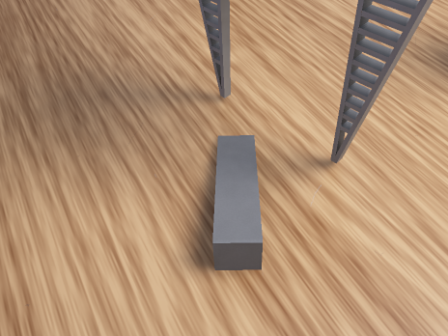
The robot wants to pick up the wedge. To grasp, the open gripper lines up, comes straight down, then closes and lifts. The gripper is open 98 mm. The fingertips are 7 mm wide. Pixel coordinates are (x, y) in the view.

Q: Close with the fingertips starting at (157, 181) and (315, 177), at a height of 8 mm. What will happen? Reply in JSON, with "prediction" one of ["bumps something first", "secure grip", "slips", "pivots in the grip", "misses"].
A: {"prediction": "secure grip"}
